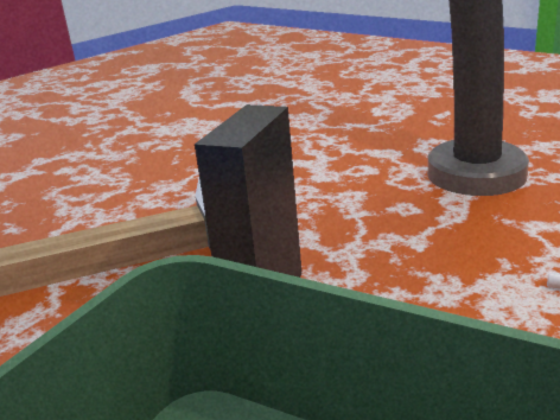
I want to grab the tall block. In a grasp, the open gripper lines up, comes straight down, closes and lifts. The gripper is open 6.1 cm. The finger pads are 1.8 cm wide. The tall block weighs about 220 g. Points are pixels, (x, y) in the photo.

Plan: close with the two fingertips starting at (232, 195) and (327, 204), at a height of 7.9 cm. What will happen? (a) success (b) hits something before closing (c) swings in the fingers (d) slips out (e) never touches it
b
